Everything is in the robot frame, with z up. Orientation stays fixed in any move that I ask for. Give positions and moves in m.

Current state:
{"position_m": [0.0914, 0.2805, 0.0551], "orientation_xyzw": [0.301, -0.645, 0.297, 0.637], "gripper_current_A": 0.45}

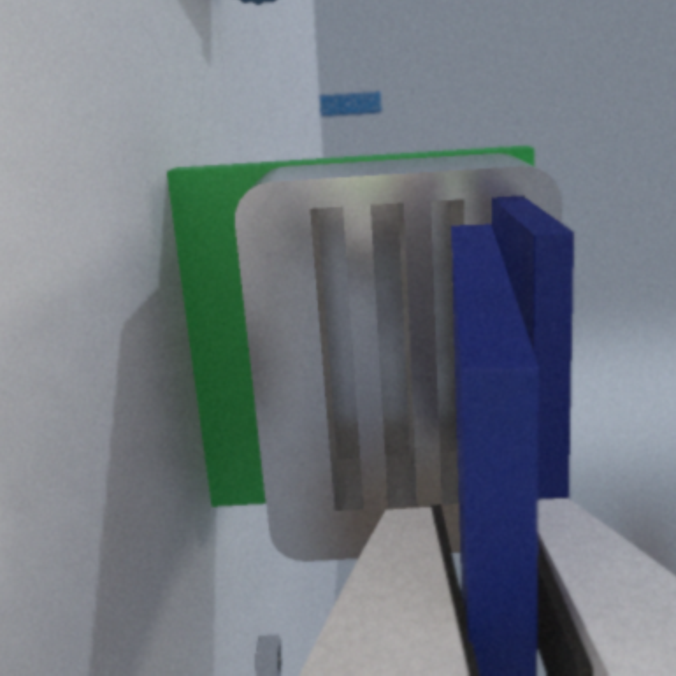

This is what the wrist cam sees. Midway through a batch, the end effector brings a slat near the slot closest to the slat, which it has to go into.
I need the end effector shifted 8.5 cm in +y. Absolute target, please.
[0.0914, 0.3655, 0.0551]
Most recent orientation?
[0.301, -0.645, 0.297, 0.637]
